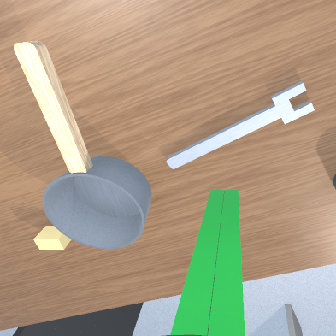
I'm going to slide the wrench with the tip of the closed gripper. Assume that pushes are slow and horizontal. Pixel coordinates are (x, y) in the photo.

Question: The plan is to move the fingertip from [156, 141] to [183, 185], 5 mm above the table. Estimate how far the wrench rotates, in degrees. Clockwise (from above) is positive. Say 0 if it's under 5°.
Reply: -17
